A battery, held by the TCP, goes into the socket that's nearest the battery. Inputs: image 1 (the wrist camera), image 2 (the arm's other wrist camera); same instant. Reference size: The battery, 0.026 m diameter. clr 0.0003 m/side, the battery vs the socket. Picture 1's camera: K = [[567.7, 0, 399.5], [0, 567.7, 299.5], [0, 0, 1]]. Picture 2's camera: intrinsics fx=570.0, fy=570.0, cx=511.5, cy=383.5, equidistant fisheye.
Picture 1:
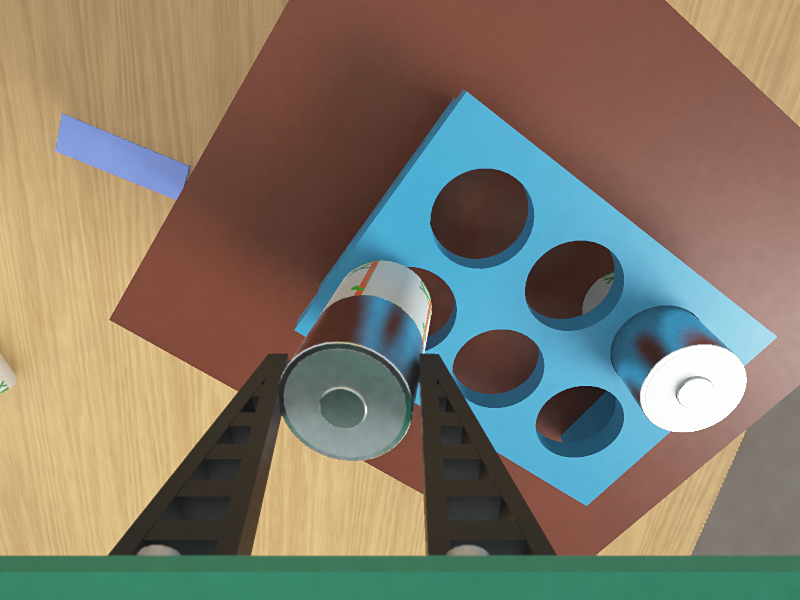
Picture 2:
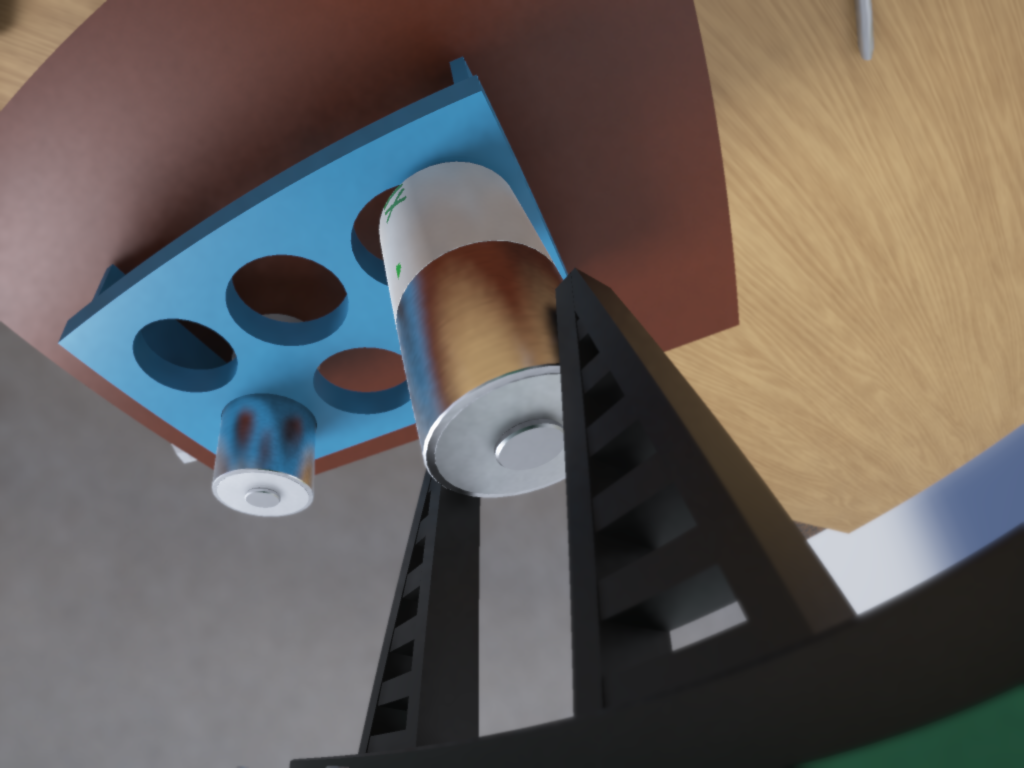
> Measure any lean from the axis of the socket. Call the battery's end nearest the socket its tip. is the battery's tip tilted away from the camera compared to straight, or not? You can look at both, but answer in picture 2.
yes
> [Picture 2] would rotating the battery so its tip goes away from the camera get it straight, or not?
no
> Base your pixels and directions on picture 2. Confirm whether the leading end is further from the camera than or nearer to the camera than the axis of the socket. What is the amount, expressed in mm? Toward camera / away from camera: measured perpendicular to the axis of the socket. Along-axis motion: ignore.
Nearer, 4.3 mm
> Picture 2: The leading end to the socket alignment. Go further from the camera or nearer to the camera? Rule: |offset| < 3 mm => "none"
Further
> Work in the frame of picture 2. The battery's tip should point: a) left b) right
b
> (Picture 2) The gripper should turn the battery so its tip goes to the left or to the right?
So the tip goes to the right.
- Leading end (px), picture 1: (383, 306)
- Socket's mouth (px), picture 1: (408, 311)
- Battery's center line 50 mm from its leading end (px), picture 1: (344, 405)
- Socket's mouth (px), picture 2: (420, 240)
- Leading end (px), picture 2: (449, 224)
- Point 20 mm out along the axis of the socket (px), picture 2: (425, 314)
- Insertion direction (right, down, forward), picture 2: [-0.16, -0.79, 0.59]
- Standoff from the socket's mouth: 1.7 mm
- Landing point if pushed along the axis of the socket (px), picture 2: (449, 219)
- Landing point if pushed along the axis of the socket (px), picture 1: (383, 303)
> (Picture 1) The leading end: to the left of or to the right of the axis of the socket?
Left
